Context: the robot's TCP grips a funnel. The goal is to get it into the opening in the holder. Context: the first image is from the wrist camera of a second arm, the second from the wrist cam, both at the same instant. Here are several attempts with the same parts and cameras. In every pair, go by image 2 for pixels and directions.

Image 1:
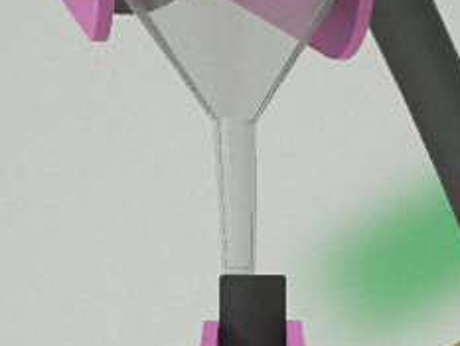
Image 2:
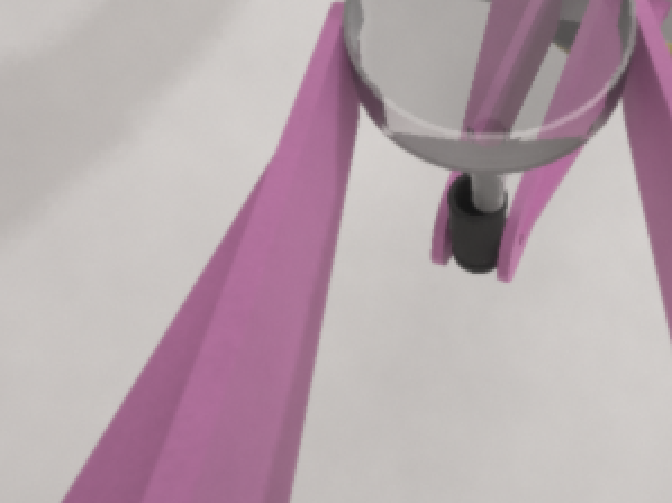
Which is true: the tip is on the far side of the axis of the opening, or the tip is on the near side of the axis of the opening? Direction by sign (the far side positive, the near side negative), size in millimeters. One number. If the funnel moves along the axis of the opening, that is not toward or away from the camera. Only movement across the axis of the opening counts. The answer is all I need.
-0.9

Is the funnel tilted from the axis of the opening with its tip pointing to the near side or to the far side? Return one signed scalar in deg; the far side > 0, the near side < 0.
3

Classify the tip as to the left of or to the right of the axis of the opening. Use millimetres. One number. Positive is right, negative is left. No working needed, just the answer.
2.1

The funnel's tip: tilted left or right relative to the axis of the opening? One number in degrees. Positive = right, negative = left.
-1
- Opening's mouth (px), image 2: (477,195)

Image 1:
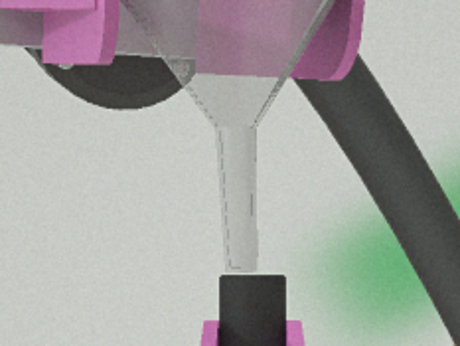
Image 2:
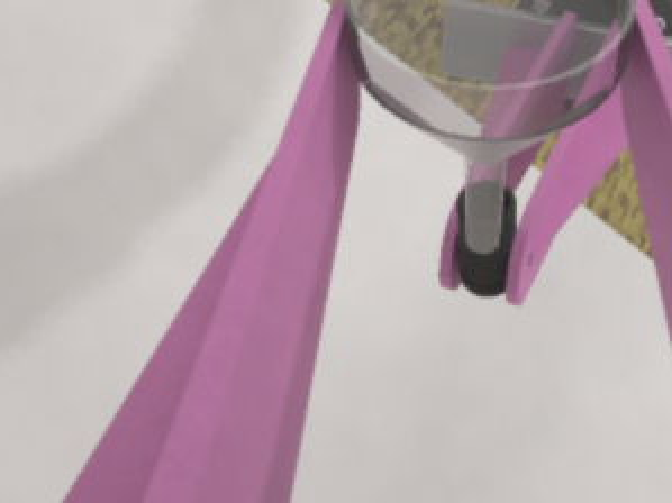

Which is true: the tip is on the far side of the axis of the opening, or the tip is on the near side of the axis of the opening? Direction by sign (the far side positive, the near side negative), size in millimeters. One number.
-9.3

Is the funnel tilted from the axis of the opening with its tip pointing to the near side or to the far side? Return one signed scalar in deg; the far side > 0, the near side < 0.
1

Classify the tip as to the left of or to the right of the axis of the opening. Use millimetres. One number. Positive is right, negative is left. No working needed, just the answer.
-0.9

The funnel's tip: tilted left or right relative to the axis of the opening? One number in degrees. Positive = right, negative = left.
-2
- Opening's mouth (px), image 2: (486,201)

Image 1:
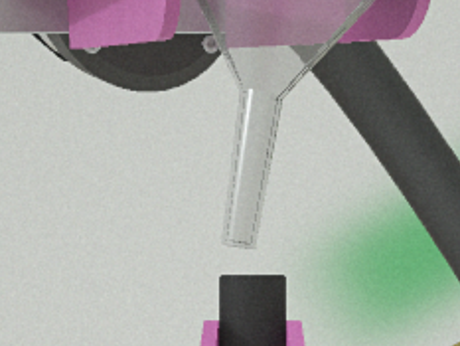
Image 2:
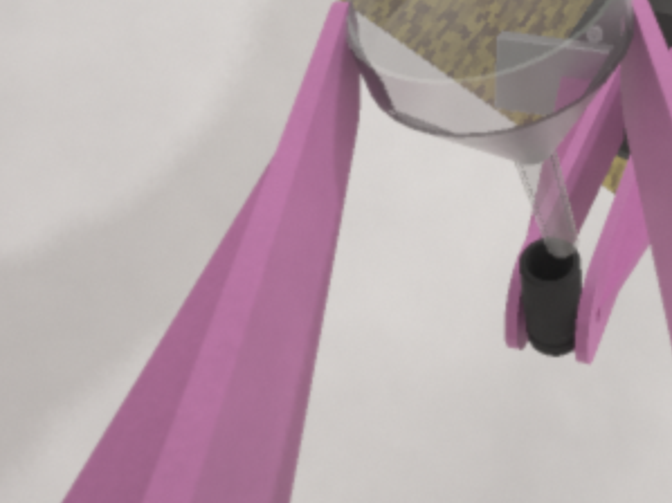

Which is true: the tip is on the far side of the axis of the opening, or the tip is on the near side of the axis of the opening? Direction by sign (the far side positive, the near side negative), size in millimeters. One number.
0.1

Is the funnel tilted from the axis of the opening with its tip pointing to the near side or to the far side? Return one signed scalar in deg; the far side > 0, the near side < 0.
-2

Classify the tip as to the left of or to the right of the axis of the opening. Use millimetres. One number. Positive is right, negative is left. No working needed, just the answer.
2.6

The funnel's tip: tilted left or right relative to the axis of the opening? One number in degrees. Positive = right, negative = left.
9
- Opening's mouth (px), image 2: (549,261)

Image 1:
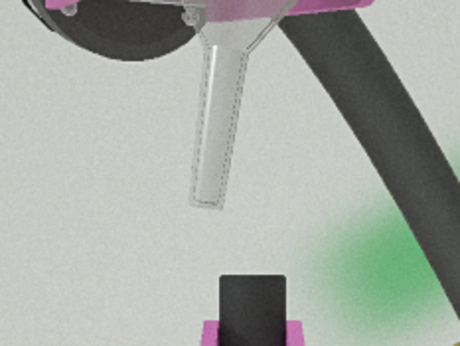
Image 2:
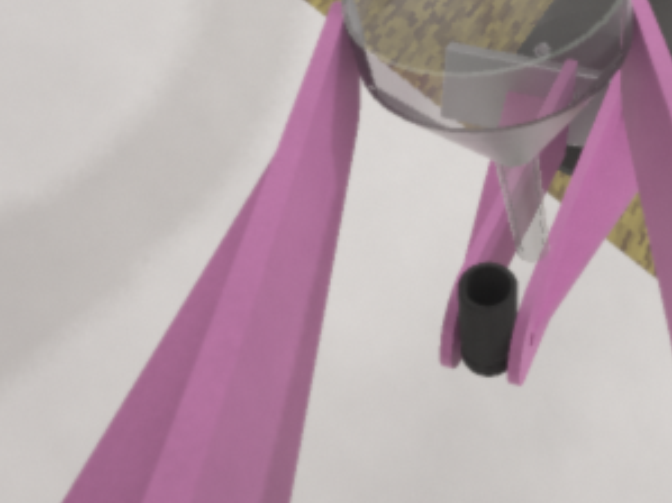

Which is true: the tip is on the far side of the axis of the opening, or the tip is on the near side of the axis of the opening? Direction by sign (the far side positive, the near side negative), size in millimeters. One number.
0.3

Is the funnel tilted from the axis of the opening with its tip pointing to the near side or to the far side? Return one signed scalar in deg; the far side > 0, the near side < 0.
-3

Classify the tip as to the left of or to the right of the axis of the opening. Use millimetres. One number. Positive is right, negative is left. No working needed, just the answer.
8.2

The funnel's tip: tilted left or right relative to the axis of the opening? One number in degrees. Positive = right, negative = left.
8
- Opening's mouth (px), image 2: (487,286)
